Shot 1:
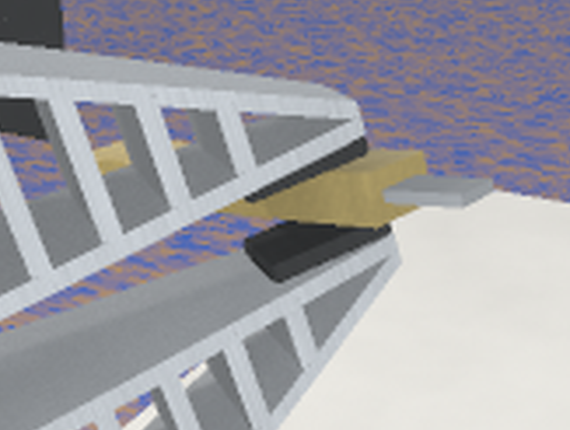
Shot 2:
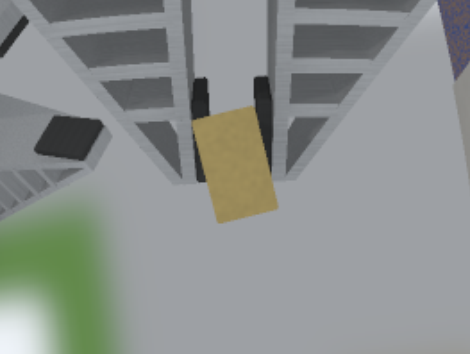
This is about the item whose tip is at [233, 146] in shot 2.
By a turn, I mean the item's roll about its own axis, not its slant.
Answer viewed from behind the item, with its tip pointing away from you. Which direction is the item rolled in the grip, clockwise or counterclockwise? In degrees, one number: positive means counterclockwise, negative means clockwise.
12
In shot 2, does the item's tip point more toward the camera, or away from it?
Away
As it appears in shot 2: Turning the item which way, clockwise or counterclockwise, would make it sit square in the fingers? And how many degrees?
12 deg clockwise
